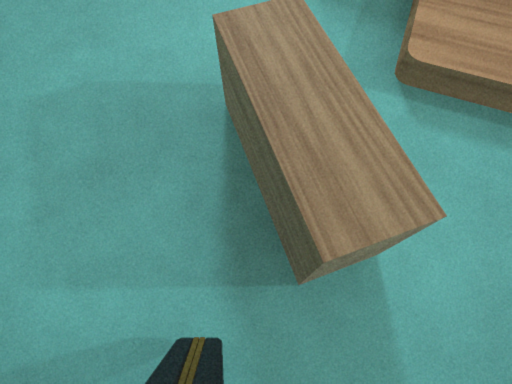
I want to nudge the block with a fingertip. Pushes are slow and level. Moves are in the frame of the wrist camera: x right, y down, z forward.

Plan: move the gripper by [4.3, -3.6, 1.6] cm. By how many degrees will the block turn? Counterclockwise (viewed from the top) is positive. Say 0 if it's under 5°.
24

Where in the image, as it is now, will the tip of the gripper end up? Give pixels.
[327, 218]

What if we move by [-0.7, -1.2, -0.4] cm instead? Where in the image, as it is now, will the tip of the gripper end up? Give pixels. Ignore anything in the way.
[175, 309]
